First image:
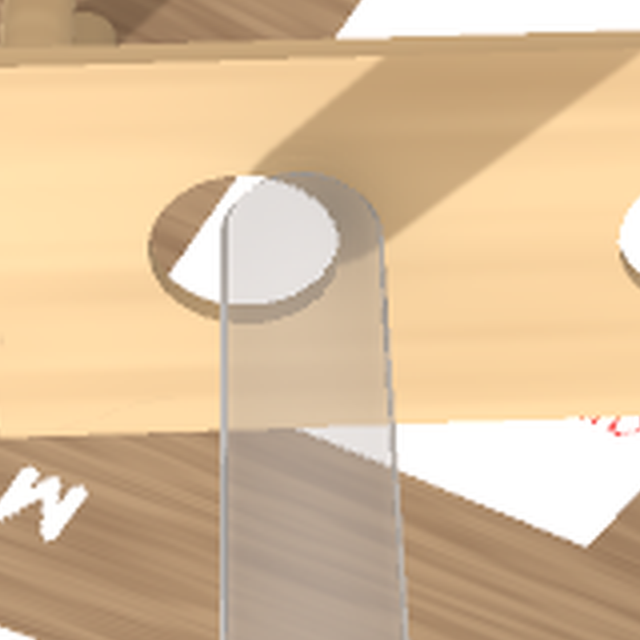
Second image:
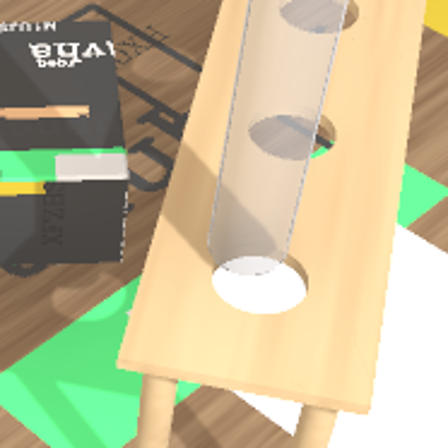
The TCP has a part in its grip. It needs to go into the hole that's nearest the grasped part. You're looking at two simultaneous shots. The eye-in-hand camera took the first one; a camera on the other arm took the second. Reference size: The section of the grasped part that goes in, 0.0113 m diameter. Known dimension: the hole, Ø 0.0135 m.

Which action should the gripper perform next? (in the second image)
Shift the part 0.0026 m right and 0.0041 m closer to the camera. Then push it straight in.
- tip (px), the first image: (300, 230)
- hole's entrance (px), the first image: (244, 251)
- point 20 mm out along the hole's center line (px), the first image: (245, 453)
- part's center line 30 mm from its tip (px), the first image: (311, 549)
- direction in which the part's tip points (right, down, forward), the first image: [-0.05, -0.77, 0.64]
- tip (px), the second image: (246, 250)
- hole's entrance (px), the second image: (260, 279)
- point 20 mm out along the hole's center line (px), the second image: (284, 166)
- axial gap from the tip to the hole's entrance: 0.0011 m
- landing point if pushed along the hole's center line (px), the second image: (245, 256)
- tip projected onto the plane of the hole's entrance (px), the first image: (300, 220)
